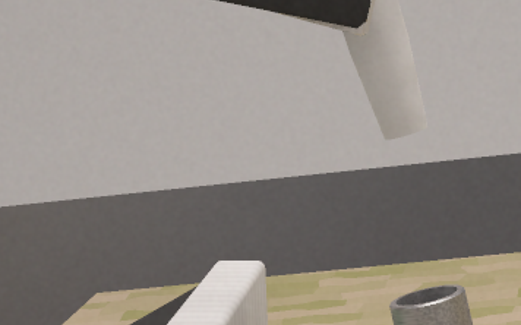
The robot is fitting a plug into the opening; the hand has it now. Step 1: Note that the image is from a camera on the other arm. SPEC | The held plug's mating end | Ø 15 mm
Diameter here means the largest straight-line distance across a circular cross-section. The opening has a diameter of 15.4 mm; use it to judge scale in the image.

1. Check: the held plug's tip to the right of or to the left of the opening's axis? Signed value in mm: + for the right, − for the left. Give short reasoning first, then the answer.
Leading end at x=406, y=132, opening at x=426, y=295
Gap along the axis ≈ 38.2 mm
Pushed straight in, it lands at x=440, y=279
Its miss has a component of 17.3 px to the right
Scale that way ≈ 4.02 px/mm
Offset = 17.3 / 4.02 = 4.3 mm
Final answer: +4.3
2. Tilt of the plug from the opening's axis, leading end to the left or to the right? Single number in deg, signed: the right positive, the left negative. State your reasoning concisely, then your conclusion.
Leading end at x=406, y=132
20 mm back along its center line: x=382, y=55
If it were straight, that would be at x=387, y=53
The difference has a component of 5.6 px to the left
At about 4.06 px/mm, that's 5.6 / 4.06 = 1.4 mm
Its back end leans asin(1.4 / 20) = 4° that way, so its leading end points to the right
Final answer: +4
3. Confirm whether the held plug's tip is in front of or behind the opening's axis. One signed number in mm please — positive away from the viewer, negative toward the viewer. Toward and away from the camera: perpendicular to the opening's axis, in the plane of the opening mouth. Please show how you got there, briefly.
Leading end at x=406, y=132, opening at x=426, y=295
Gap along the axis ≈ 38.2 mm
Pushed straight in, it lands at x=440, y=279
Its miss has a component of 13.0 px away from the viewer
Scale that way ≈ 0.81 px/mm
Offset = 13.0 / 0.81 = 16.0 mm
Final answer: +16.0
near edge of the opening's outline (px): x=427, y=302
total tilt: 5 deg
